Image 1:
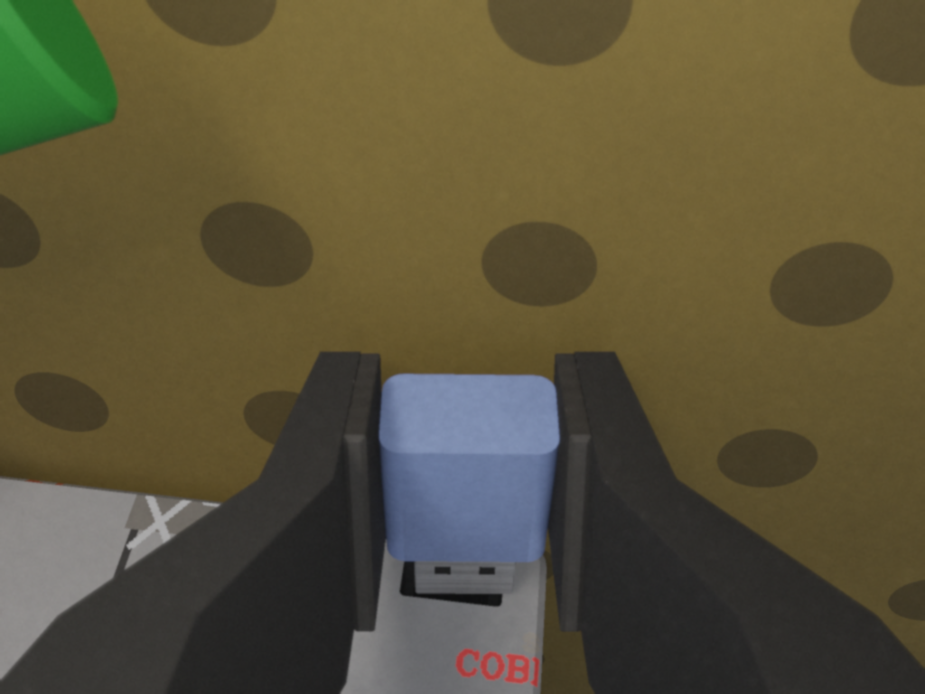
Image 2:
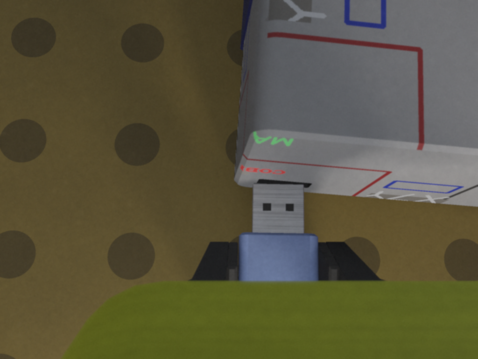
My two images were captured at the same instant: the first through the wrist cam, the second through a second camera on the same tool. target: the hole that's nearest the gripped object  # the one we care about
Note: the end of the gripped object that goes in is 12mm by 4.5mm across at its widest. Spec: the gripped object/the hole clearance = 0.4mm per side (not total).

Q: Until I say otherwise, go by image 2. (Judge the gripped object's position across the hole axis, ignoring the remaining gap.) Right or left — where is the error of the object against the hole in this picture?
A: Left

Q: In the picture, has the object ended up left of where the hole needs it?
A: Yes

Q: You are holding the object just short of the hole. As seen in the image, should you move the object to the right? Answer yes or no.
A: Yes

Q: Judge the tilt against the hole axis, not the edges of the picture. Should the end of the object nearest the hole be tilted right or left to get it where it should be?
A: right

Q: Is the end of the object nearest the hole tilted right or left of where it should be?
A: left

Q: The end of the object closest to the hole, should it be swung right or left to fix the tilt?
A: It should be swung right.
